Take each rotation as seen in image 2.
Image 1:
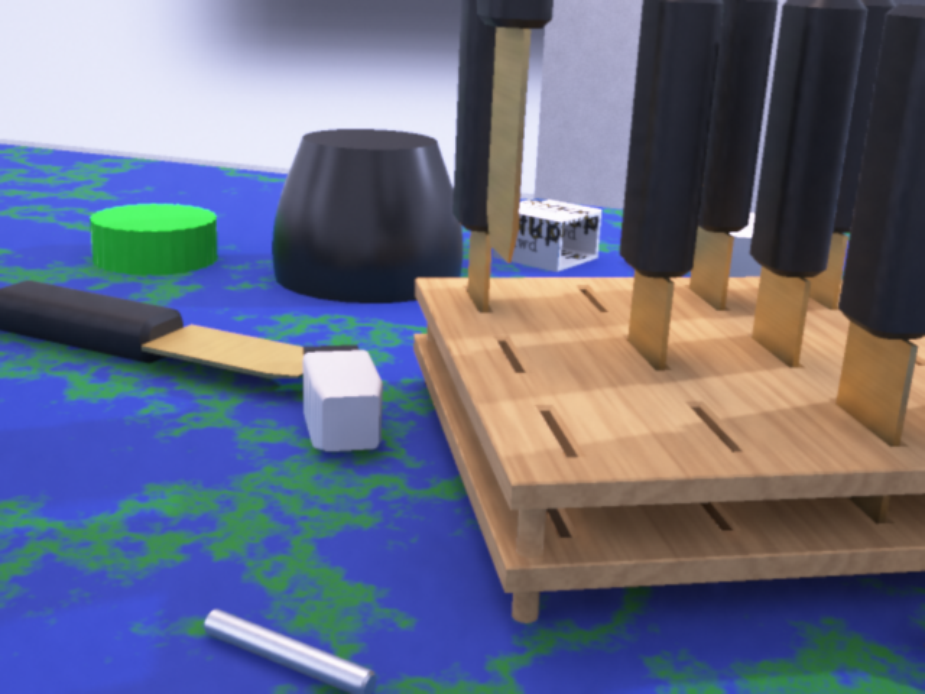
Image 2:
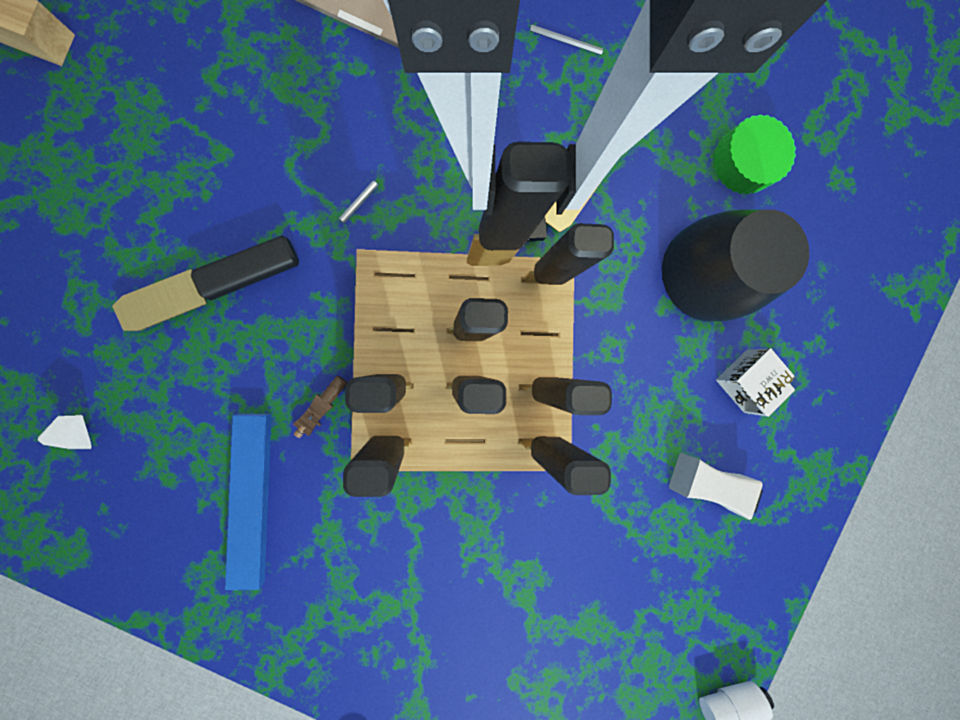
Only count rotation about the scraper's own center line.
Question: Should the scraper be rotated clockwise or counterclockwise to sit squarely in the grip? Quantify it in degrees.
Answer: 2 deg clockwise
